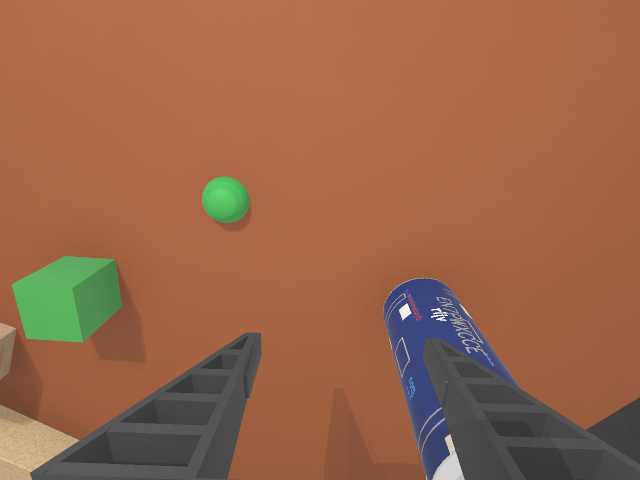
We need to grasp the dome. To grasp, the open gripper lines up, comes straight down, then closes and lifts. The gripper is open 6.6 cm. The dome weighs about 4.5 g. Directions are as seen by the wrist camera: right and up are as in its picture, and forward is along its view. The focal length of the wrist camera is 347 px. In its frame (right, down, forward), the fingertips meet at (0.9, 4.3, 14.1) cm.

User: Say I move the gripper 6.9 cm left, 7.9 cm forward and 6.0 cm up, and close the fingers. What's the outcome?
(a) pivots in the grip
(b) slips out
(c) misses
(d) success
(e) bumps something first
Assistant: b

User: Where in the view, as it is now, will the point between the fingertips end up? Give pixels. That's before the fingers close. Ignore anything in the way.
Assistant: (224, 213)

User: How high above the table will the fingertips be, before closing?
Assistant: 1.2 cm

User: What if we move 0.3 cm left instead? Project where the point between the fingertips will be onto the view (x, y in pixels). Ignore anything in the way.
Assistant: (334, 346)

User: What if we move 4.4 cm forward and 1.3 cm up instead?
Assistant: (337, 295)
